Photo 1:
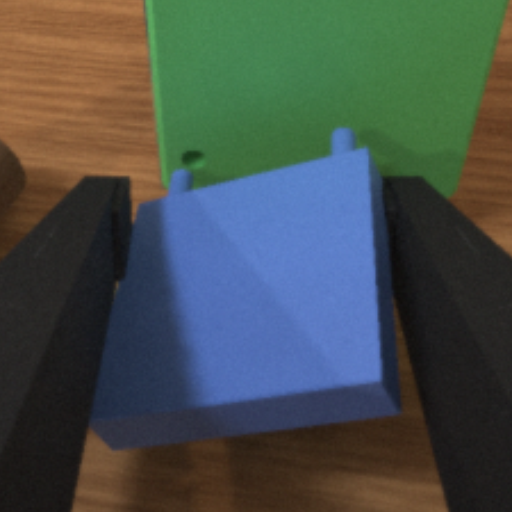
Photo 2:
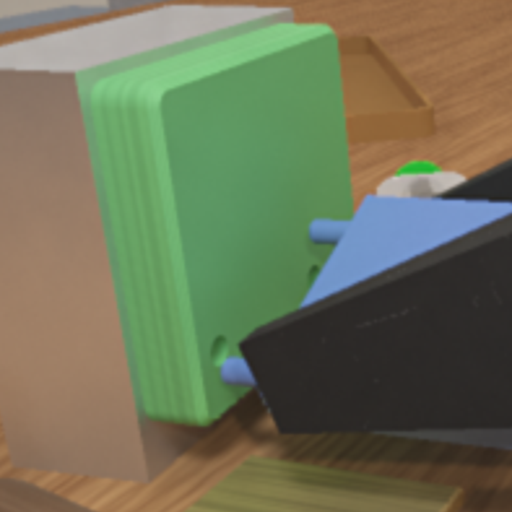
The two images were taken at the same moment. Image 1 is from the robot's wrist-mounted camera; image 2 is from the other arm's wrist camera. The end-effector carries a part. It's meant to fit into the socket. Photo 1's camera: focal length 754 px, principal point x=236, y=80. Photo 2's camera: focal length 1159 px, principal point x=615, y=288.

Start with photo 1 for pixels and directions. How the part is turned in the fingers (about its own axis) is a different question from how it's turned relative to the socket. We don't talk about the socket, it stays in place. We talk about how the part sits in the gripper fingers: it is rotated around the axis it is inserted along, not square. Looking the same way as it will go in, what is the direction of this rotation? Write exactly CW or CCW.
CCW

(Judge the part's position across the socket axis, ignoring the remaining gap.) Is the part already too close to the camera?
Yes

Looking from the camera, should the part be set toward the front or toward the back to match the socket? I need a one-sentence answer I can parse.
It should be set toward the back.

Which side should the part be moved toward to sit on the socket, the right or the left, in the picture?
right

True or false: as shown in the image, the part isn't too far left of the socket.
False

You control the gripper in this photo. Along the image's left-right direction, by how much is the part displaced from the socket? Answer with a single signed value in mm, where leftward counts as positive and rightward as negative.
+4.3 mm

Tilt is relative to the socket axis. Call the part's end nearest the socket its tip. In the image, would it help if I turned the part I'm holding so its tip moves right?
No

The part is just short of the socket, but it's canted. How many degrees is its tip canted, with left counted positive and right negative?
-4°

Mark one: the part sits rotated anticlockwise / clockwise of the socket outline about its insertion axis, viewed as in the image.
anticlockwise

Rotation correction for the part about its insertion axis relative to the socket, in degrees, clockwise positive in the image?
+24
